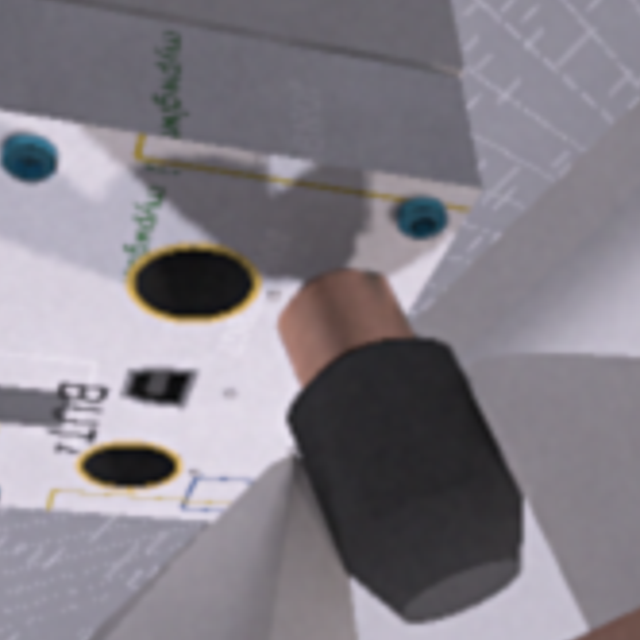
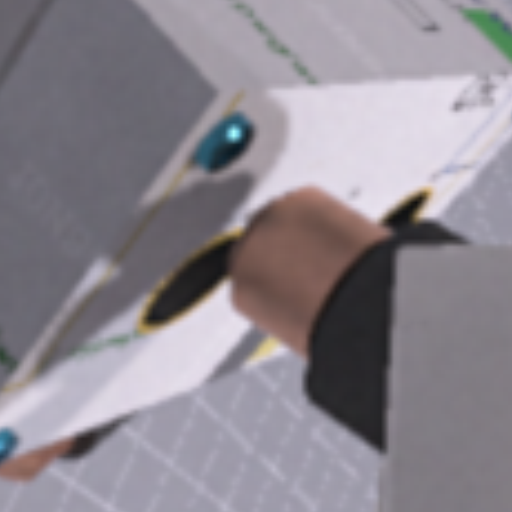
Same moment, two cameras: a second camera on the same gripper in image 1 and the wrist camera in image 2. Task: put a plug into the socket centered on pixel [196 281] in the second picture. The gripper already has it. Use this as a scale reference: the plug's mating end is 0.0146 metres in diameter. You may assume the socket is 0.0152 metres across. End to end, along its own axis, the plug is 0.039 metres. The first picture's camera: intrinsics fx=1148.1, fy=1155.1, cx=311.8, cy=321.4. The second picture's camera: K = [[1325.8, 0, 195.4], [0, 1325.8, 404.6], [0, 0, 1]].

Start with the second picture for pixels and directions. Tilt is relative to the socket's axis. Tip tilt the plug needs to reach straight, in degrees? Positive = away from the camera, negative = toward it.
-10.7°
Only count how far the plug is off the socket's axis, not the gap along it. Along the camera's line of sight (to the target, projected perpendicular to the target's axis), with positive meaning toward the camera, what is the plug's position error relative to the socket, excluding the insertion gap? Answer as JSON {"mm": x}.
{"mm": 15.0}
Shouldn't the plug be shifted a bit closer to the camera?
No
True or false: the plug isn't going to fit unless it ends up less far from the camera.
False
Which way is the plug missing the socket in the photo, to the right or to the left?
It's missing it to the right.
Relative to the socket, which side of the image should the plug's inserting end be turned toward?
Right
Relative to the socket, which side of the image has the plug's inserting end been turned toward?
Left
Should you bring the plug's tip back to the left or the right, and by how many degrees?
The right, 12.7°
